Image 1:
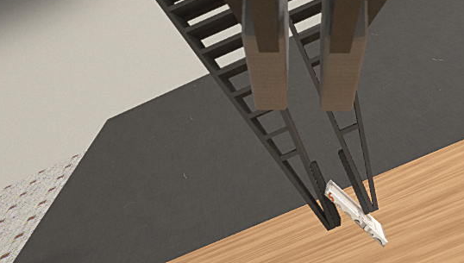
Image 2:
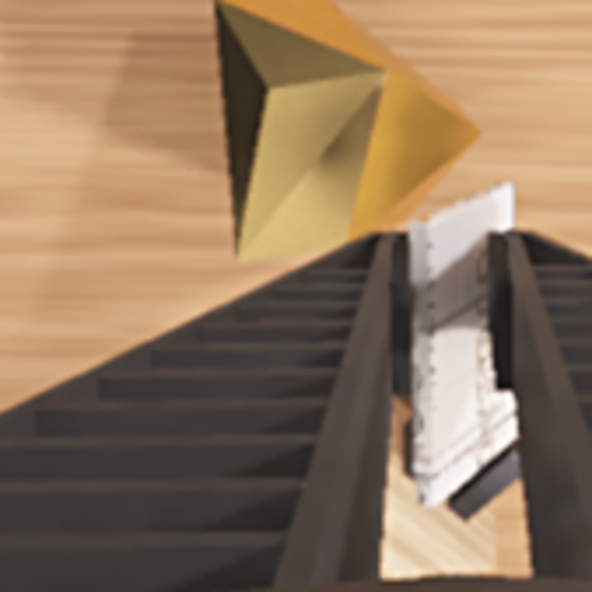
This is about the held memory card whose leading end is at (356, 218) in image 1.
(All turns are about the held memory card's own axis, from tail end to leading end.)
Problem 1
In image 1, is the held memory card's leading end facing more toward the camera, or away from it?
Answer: toward
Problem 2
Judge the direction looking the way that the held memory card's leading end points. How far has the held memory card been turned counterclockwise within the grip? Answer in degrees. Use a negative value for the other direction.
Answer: -25
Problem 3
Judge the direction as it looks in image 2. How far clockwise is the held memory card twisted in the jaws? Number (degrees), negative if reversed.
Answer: 25
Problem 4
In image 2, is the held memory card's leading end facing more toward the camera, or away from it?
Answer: away
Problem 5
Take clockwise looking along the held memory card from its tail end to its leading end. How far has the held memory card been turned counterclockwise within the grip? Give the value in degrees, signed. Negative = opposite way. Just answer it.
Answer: -25
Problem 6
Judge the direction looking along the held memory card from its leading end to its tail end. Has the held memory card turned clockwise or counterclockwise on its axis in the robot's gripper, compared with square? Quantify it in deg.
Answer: 25° counterclockwise
